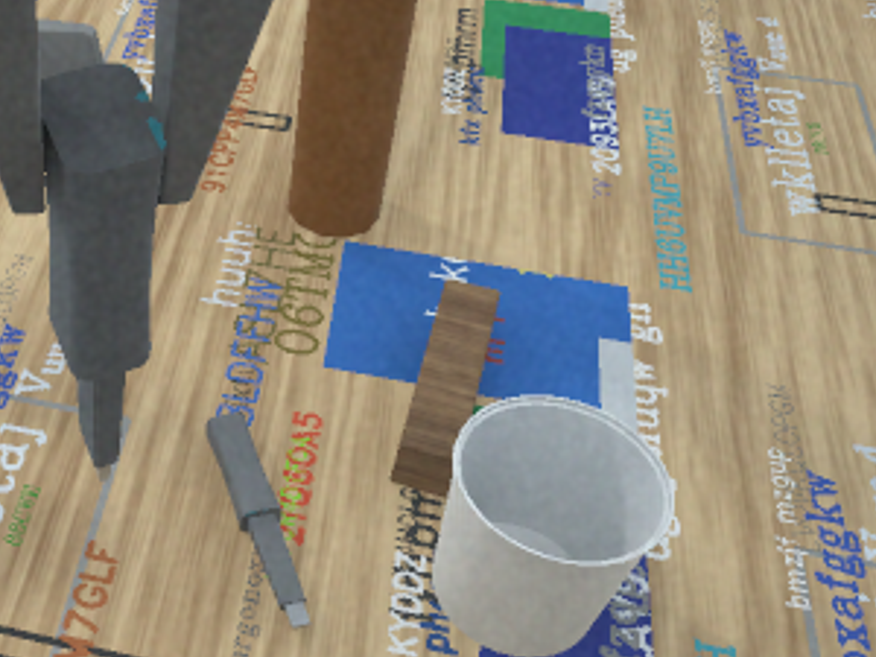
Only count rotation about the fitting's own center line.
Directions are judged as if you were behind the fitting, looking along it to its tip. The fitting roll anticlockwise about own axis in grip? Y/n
Yes
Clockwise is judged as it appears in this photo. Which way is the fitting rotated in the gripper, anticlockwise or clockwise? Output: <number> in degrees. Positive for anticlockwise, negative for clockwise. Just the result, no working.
13.7
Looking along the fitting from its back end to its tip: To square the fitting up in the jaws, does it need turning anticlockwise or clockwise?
Clockwise
